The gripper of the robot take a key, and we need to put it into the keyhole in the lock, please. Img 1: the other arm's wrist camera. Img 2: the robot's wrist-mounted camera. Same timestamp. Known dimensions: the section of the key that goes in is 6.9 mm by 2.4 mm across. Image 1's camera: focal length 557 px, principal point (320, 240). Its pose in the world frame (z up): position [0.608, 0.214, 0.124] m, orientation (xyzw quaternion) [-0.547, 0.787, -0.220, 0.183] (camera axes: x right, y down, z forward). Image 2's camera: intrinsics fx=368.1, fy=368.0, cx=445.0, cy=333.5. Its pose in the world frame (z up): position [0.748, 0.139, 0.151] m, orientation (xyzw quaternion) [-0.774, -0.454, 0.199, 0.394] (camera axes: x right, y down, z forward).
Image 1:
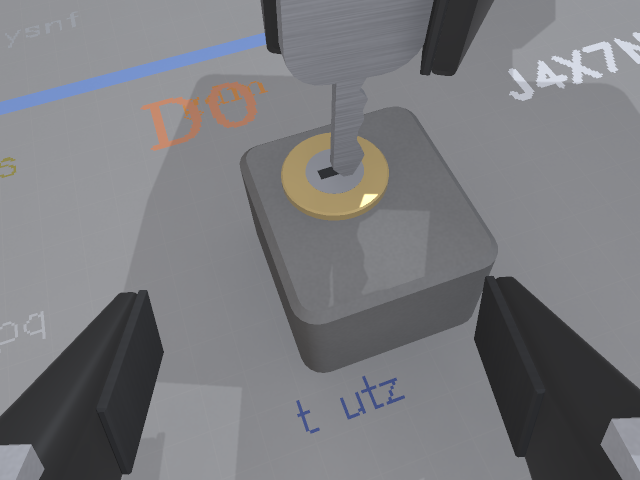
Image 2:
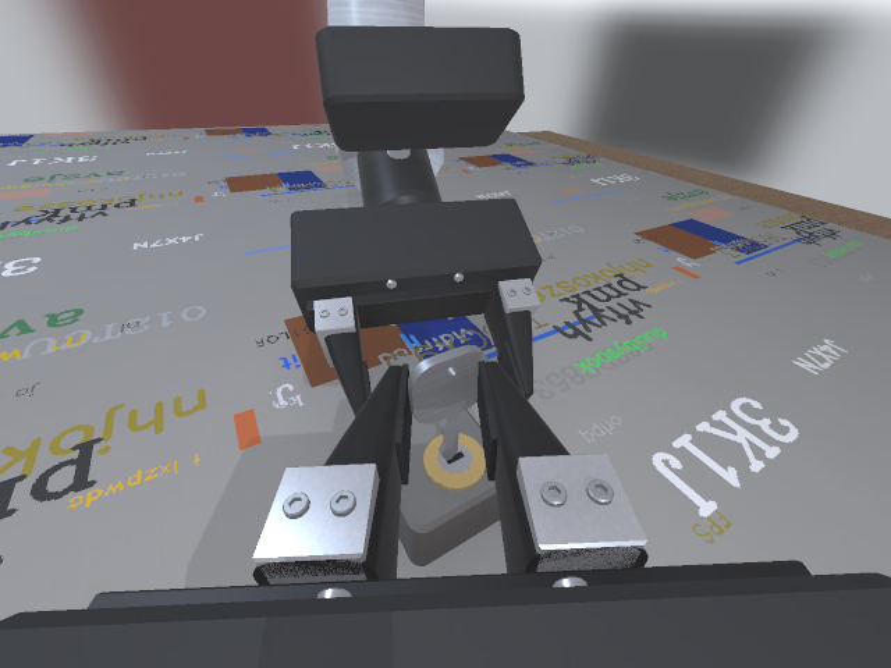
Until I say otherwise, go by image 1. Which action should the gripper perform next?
Swing the key's top 3° to the left, pivoting on its tip. Roll it 3° anticlockwise, as seen from its top. Shift the key 3 mm to the left and 1 mm further from the camera. Then push it straight in.

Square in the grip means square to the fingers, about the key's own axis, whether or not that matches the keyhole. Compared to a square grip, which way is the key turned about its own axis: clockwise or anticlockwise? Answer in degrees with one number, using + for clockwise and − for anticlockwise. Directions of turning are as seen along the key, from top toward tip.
-25
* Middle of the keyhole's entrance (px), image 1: (334, 170)
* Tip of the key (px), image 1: (346, 171)
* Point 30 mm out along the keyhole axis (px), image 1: (330, 58)
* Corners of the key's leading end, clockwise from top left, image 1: (340, 168), (349, 166), (352, 174), (343, 176)
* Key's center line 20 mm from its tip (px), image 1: (351, 100)
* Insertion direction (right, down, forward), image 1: [0.05, 0.55, 0.84]
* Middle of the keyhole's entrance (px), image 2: (455, 457)
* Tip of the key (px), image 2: (448, 457)
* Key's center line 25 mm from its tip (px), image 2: (448, 414)
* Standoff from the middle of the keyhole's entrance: 0 mm
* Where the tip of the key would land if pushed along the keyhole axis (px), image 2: (448, 457)
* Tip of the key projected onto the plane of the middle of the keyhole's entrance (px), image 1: (346, 172)
